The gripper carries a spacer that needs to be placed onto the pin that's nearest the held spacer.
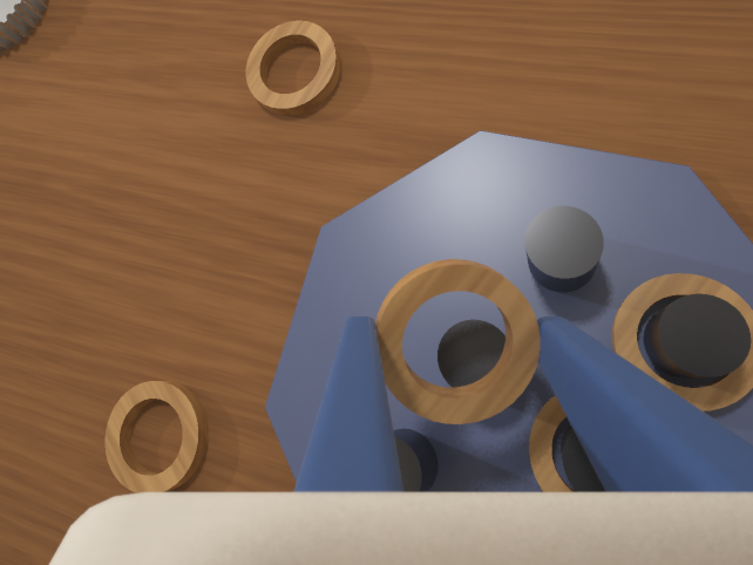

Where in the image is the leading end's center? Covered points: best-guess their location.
(452, 336)
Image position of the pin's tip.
(474, 357)
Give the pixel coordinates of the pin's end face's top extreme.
(472, 319)
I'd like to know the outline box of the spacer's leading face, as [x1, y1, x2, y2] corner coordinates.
[374, 258, 531, 411]
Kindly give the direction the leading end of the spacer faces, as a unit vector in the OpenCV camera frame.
[0.00, -0.11, 0.99]
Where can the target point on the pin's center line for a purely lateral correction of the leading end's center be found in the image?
(463, 352)
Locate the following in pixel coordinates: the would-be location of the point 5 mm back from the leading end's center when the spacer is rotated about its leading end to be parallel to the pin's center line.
(449, 334)
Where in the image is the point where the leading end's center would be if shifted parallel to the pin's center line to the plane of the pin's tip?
(465, 343)
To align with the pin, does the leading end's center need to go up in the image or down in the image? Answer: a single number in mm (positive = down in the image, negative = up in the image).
4
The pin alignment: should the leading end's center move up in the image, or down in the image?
Down
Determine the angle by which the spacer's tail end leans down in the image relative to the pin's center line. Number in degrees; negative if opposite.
22
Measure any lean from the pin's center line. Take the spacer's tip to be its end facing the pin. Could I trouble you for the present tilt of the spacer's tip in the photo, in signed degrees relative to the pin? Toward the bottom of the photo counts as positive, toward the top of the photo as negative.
-22°
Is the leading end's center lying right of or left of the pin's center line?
Left
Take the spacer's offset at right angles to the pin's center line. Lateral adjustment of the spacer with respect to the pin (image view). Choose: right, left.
Right
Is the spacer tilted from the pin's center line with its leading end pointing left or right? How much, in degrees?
16° left
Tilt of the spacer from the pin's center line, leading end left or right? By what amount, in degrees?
16° left
